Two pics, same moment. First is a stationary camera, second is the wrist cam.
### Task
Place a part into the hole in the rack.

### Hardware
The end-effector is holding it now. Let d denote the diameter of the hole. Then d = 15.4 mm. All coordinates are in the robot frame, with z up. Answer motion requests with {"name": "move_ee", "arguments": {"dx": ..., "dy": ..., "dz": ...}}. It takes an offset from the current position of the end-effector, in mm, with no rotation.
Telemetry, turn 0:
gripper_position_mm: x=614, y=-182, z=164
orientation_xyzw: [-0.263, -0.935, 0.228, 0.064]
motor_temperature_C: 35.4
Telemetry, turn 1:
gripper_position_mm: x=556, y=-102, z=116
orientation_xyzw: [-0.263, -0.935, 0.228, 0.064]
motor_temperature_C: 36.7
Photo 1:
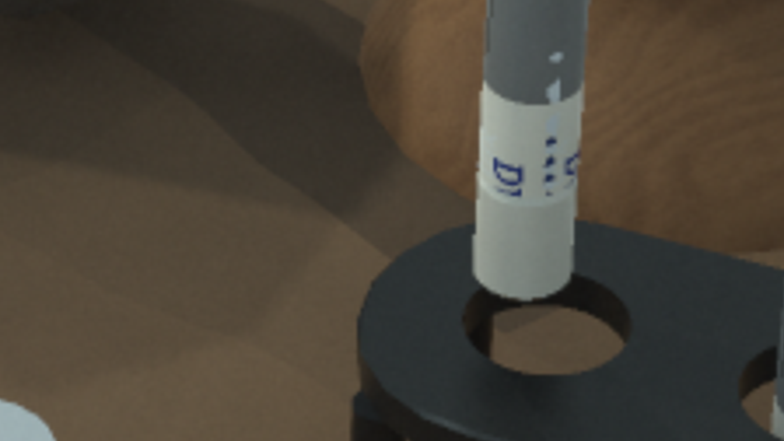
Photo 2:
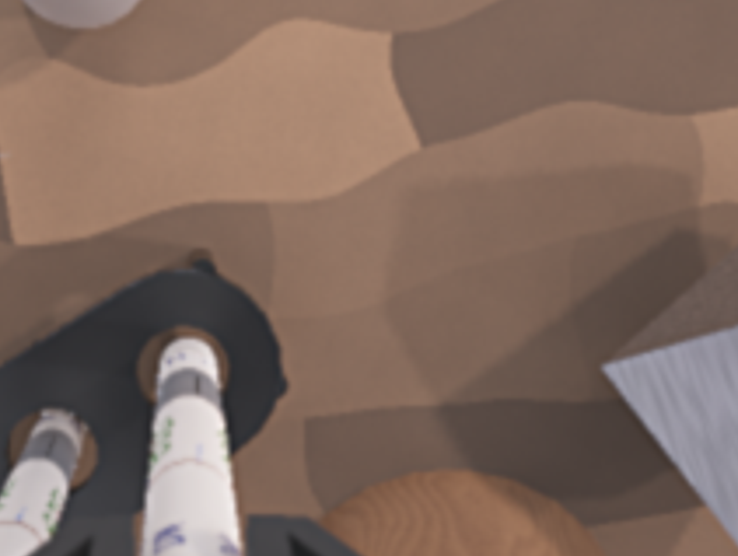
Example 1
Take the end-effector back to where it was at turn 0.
{"name": "move_ee", "arguments": {"dx": 58, "dy": -80, "dz": 48}}

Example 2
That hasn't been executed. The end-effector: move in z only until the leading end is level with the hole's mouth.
{"name": "move_ee", "arguments": {"dx": 0, "dy": 0, "dz": -6}}
